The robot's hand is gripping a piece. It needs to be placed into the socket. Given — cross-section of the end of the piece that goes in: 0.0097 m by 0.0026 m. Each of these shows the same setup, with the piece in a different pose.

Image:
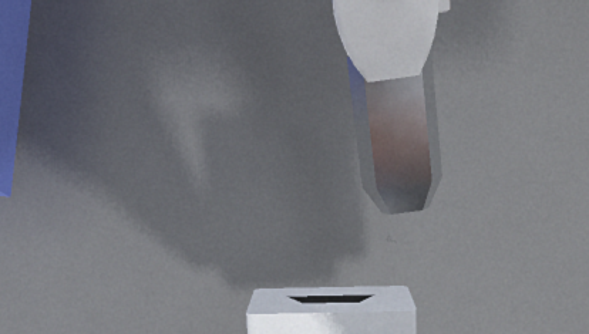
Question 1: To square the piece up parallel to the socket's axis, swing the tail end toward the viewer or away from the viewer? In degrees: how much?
away, 1°
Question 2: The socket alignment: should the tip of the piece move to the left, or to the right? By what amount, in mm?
left, 9.4 mm
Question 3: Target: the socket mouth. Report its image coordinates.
(331, 299)
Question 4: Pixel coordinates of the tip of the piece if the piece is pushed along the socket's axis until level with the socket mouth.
(405, 304)
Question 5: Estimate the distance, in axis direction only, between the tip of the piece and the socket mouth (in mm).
11.6 mm

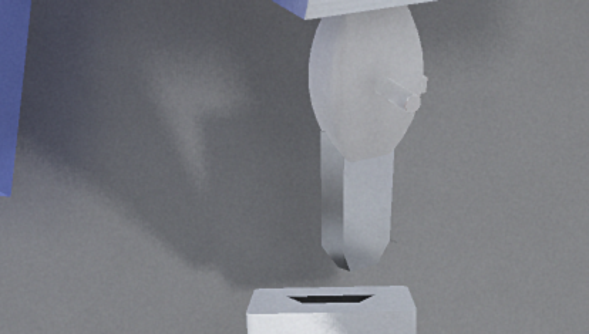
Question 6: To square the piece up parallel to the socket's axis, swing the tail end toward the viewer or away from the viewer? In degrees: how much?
away, 20°
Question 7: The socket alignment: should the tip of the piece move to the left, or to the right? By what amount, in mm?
left, 3.9 mm
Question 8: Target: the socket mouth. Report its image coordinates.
(331, 299)
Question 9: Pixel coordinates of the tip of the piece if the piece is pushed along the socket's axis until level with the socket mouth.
(361, 298)
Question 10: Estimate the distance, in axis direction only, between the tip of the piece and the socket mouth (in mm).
4.4 mm

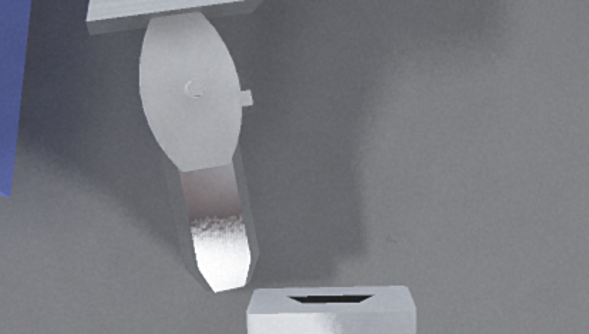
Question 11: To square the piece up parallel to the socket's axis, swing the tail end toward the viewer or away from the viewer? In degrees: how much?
toward, 2°
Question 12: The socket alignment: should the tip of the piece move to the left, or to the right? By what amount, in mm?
right, 13.0 mm
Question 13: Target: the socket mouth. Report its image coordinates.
(331, 299)
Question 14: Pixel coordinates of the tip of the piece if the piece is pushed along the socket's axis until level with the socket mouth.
(229, 300)
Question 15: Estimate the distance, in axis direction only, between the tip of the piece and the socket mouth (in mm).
1.7 mm

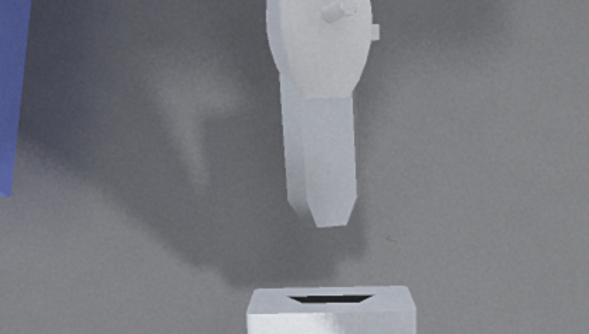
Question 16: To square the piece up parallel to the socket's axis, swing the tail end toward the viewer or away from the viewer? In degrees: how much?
toward, 3°
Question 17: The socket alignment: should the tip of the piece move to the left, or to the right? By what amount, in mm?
0.0 mm
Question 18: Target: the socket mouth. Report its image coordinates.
(331, 299)
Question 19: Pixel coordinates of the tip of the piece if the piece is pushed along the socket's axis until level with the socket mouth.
(331, 298)
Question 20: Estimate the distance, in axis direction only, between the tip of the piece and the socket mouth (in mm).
9.4 mm
